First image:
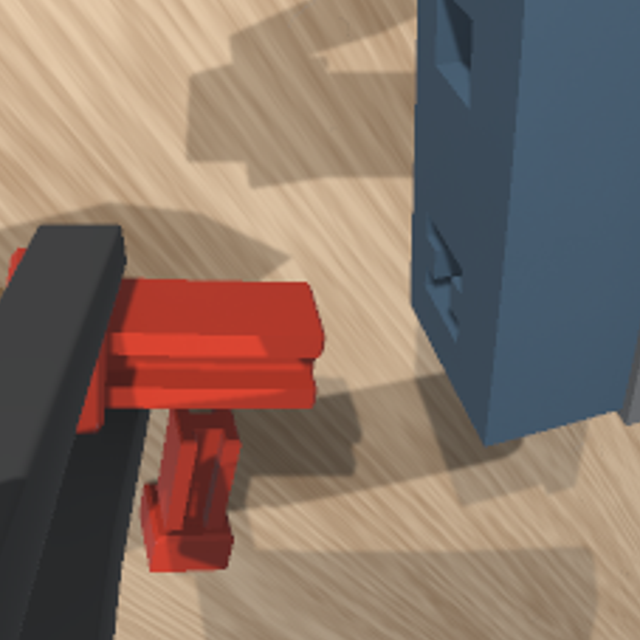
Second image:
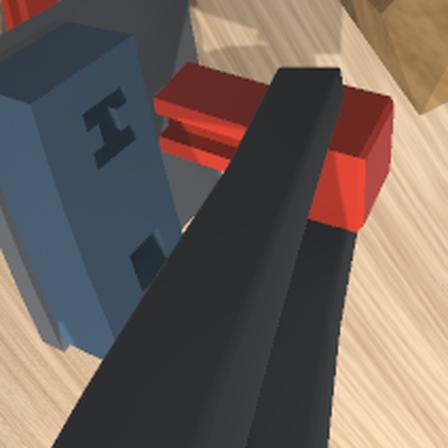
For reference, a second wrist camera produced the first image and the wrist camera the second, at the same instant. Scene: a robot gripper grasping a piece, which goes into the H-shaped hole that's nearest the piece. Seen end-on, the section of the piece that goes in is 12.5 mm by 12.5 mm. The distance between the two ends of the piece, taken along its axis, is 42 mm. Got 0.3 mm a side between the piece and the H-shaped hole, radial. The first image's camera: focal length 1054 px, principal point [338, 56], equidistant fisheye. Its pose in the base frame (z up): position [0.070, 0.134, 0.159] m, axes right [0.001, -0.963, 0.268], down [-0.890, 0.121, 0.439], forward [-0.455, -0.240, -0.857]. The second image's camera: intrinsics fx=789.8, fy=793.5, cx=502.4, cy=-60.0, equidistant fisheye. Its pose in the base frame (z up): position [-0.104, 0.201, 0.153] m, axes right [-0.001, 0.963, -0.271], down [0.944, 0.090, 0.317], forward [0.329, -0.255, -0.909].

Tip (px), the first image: [313, 345]
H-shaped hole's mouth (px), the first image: [442, 278]
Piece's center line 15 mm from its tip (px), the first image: [204, 344]
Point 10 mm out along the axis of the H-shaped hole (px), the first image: [371, 292]
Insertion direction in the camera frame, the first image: [0.96, -0.14, 0.23]
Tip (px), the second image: [172, 105]
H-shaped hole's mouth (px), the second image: [110, 127]
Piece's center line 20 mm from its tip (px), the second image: [266, 134]
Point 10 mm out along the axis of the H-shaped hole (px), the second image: [146, 137]
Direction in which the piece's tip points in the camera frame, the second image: [-0.97, -0.20, 0.11]
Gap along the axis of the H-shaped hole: 18.0 mm
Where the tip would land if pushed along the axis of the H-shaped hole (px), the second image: [104, 88]
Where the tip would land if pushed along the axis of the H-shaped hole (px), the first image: [437, 319]
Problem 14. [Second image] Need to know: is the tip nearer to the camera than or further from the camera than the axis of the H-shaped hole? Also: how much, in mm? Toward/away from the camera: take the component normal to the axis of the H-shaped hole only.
Nearer, 4.4 mm
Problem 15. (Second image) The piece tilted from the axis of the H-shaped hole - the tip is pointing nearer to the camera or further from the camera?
Nearer
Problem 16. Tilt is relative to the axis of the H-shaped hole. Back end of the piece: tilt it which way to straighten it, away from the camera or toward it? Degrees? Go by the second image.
Toward the camera, 10°
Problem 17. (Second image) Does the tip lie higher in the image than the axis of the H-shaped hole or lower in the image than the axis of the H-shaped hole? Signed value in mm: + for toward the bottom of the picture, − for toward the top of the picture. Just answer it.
-7.2
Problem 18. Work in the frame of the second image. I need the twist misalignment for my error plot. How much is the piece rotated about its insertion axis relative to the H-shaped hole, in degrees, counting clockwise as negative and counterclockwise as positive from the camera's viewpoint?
4°
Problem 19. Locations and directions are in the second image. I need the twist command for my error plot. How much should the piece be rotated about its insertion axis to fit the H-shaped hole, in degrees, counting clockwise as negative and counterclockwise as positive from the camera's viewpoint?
-4°
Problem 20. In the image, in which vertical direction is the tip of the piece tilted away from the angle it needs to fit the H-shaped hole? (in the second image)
Up
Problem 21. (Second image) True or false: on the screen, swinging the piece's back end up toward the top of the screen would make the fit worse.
False
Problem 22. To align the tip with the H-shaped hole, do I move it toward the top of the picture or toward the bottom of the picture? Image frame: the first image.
Up
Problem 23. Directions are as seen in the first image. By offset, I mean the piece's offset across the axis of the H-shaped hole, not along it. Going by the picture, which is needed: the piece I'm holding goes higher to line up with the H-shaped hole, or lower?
higher
